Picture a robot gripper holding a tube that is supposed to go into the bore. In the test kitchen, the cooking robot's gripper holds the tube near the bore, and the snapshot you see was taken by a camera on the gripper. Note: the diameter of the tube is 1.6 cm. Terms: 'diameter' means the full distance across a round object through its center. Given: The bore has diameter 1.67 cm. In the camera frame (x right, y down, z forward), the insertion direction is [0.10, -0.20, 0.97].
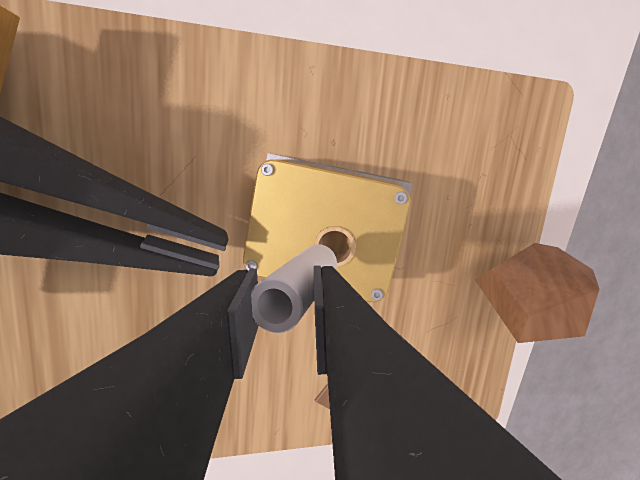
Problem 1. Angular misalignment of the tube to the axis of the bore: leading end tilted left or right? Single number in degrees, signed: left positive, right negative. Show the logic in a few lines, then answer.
Leading end at [318, 262]
50 mm back along its center line: [284, 297]
If it were straight, that would be at [299, 306]
The difference has a component of 15.0 px left
At about 3.28 px/mm, that's 15.0 / 3.28 = 4.6 mm
Its rear end leans asin(4.6 / 50) = 5° that way, so its leading end points right
Final answer: -5

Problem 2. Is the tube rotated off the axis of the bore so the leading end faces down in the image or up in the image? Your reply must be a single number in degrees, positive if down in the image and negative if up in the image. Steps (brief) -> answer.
Leading end at [318, 262]
50 mm back along its center line: [284, 297]
If it were straight, that would be at [299, 306]
The difference has a component of 8.3 px up in the image
At about 3.14 px/mm, that's 8.3 / 3.14 = 2.6 mm
Its rear end leans asin(2.6 / 50) = 3° that way, so its leading end points down in the image
Final answer: 3
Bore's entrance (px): [334, 247]
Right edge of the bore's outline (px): [351, 247]
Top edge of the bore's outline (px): [334, 230]
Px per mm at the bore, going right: 2.0
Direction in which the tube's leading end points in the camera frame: [0.19, -0.15, 0.97]
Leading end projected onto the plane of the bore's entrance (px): [325, 247]
